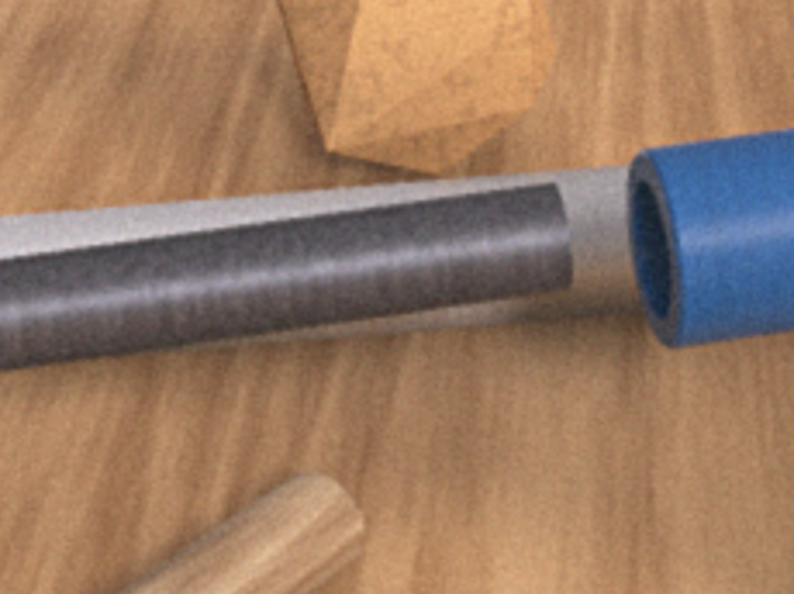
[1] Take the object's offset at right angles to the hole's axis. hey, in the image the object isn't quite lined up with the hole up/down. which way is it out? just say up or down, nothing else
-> up
